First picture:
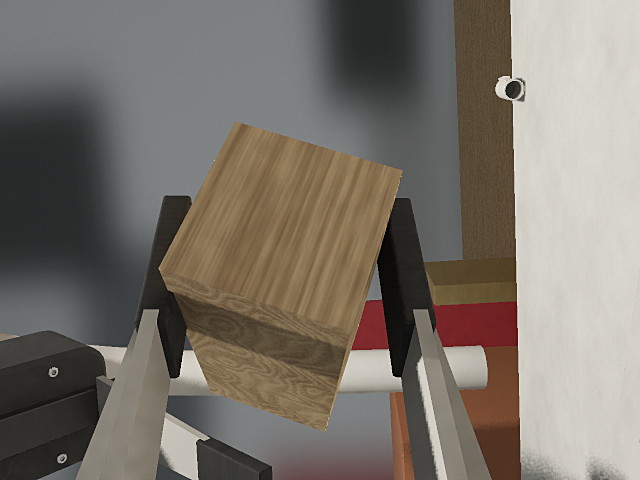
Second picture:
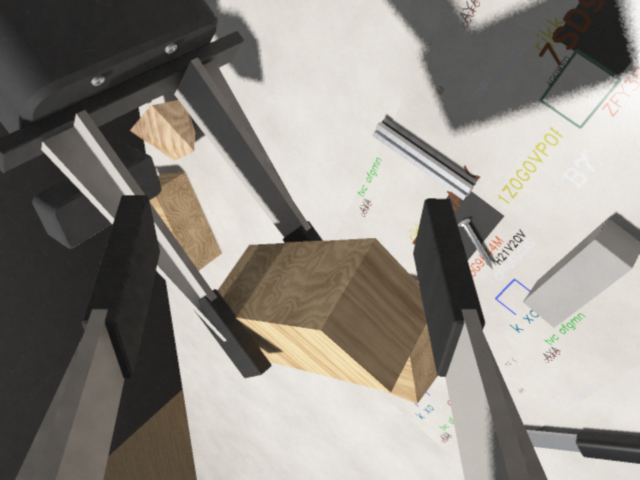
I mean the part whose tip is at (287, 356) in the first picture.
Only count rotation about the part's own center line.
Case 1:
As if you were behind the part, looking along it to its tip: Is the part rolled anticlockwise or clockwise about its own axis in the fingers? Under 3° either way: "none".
clockwise

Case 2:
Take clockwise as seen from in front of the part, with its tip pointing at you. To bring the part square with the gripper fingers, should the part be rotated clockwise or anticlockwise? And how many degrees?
19.4° clockwise

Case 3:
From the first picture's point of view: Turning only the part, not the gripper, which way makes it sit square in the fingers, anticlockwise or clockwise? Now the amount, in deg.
19.4° anticlockwise

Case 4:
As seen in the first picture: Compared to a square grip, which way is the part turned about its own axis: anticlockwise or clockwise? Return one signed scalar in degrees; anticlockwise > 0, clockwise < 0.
-19.4
